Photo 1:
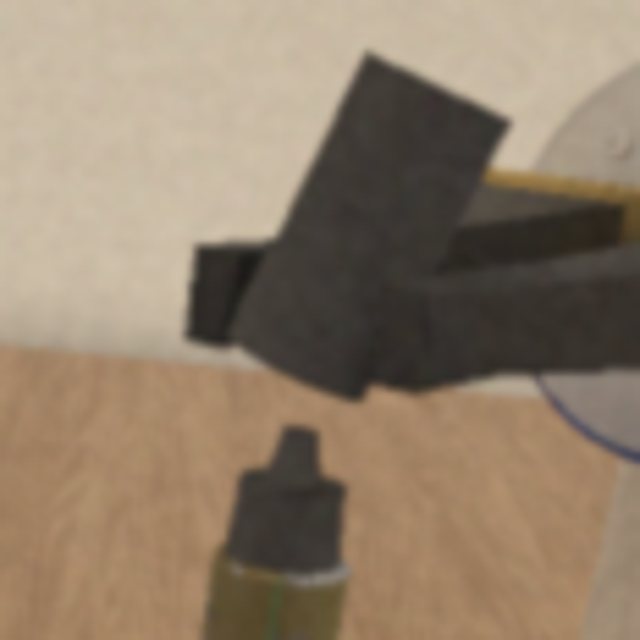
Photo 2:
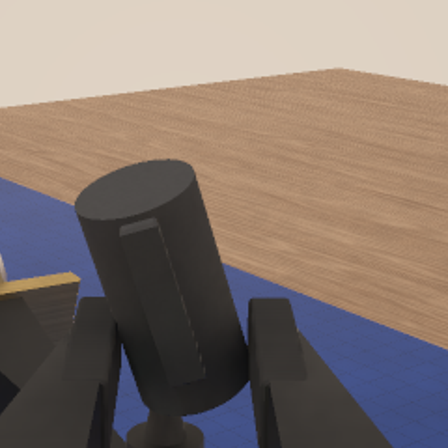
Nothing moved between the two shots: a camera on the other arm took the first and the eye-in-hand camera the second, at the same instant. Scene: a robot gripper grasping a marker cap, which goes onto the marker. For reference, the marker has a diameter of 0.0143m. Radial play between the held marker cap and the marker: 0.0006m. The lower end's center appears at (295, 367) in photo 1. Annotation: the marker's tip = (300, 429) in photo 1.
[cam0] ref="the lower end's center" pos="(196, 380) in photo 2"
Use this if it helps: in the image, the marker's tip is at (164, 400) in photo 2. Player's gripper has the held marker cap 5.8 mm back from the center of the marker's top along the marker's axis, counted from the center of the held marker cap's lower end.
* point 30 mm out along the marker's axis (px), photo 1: (339, 162)
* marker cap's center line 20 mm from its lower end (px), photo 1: (375, 210)
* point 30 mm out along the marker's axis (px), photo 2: (164, 224)
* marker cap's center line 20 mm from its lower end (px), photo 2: (161, 273)
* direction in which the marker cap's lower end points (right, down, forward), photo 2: [0.27, 0.88, 0.38]
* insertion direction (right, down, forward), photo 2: [0.00, 0.98, 0.22]
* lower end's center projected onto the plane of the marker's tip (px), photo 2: (196, 414)
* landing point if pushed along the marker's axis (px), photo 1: (289, 415)
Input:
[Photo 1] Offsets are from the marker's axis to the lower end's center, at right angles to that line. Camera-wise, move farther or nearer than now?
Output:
Nearer
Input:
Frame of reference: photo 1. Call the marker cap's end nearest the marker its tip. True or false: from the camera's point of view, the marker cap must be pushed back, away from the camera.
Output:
False
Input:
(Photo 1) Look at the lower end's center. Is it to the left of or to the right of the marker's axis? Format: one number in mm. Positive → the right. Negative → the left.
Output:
-1.6
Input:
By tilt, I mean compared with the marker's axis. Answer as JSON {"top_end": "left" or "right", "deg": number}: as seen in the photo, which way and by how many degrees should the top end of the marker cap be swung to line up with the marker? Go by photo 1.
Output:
{"top_end": "left", "deg": 19.0}
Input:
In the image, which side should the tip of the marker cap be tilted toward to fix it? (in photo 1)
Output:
Right
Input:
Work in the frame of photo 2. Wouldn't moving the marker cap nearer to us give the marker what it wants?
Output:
No
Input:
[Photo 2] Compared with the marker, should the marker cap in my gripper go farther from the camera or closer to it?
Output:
It should go farther from the camera.
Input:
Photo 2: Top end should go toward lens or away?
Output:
away
